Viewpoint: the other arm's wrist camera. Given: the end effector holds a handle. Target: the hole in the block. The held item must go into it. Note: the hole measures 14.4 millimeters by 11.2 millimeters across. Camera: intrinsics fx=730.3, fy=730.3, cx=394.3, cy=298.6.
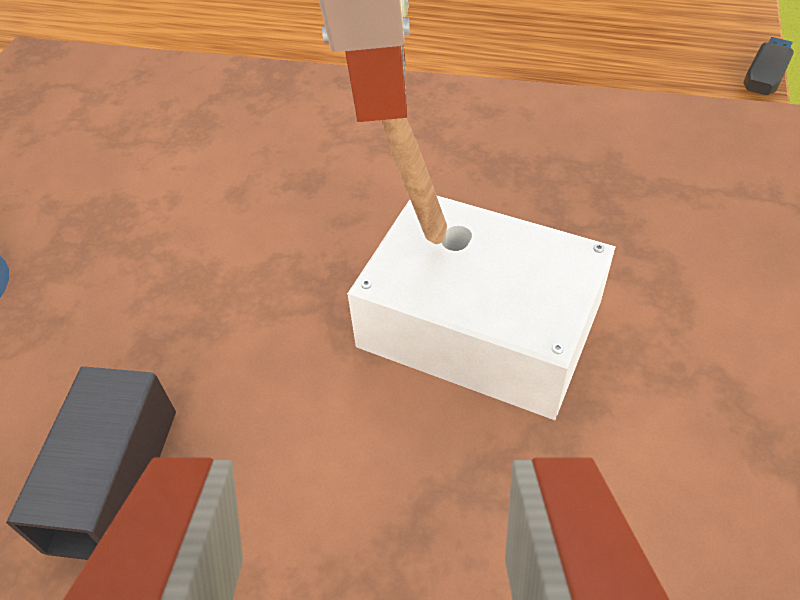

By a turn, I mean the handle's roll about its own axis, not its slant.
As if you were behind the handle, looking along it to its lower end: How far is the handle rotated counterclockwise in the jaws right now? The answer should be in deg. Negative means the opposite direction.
-23.3
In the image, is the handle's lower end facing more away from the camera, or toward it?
Away
